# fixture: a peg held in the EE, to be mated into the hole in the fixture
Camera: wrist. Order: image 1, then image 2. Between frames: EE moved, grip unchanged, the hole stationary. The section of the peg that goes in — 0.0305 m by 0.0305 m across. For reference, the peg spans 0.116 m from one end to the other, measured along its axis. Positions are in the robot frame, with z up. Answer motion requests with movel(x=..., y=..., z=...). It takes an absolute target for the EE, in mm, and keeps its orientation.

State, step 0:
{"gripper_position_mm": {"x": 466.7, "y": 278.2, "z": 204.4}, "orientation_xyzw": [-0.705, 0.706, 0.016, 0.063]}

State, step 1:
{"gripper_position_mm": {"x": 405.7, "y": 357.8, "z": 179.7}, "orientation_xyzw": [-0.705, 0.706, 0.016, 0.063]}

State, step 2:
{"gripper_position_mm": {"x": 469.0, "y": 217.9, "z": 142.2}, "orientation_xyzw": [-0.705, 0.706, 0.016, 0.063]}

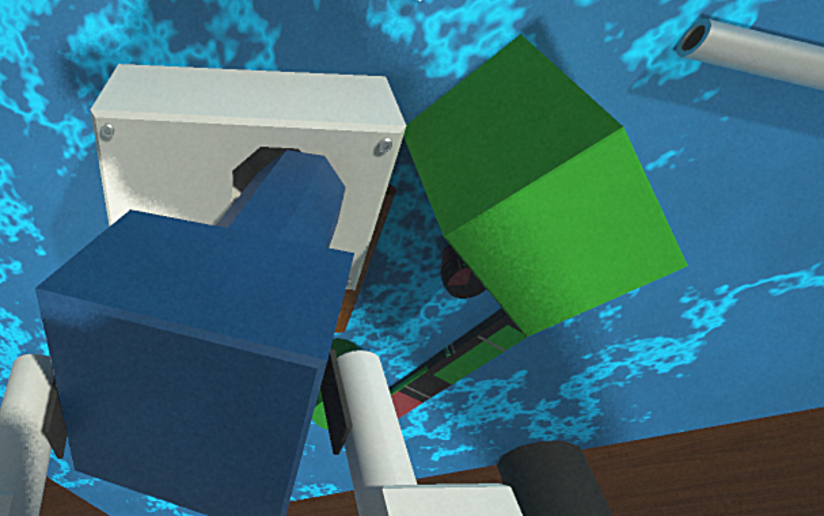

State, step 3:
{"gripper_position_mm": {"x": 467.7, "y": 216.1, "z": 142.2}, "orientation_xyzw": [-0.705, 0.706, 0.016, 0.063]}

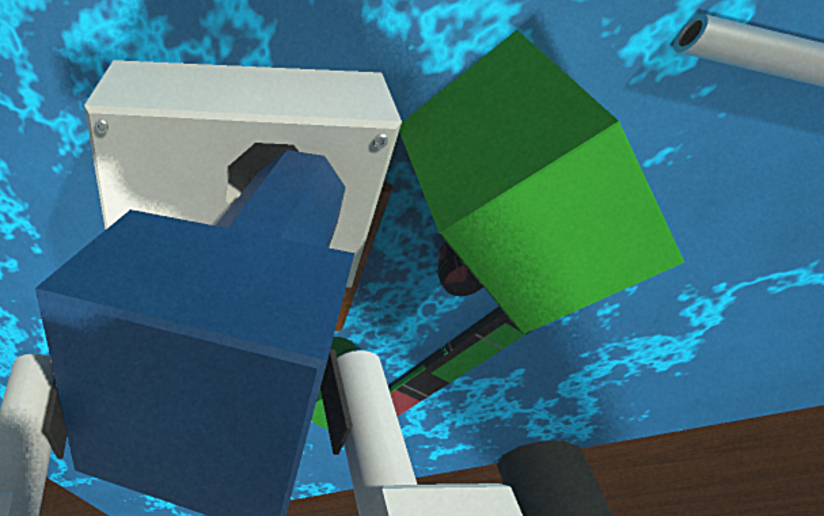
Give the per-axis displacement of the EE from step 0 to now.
{"x": 1.0, "y": -62.1, "z": -62.2}
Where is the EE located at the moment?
{"x": 467.7, "y": 216.1, "z": 142.2}
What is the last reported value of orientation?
[-0.705, 0.706, 0.016, 0.063]
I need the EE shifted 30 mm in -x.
movel(x=437.7, y=216.1, z=142.2)
